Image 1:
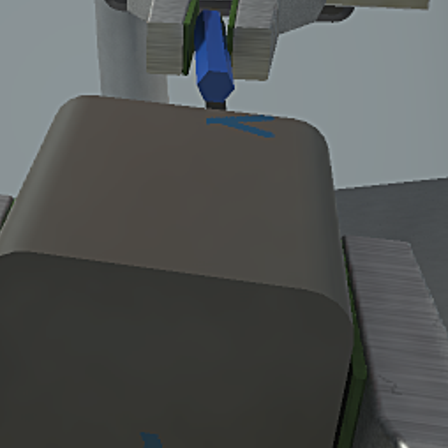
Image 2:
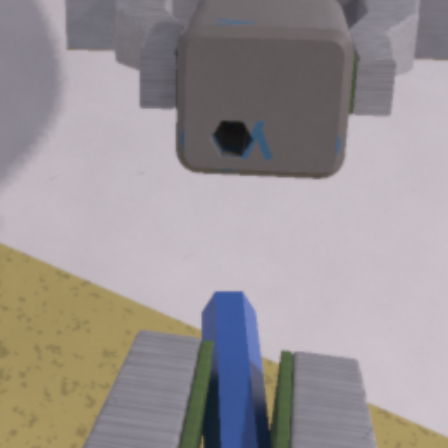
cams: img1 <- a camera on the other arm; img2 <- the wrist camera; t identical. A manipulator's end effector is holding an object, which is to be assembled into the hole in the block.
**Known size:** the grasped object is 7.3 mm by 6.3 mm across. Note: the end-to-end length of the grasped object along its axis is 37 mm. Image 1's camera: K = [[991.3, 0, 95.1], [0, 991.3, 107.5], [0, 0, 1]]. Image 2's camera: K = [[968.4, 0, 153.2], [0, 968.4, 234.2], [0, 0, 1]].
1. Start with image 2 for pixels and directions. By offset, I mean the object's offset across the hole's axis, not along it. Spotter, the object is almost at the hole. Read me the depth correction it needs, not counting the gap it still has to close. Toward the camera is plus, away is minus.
+2.8 mm
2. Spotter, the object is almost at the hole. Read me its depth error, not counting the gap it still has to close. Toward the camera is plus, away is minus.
-2.8 mm
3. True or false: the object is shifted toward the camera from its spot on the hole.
False
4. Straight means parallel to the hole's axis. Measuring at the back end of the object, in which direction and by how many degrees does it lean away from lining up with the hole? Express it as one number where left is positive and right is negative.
-5°
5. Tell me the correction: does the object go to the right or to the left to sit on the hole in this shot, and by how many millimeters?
To the left, 3.3 millimeters
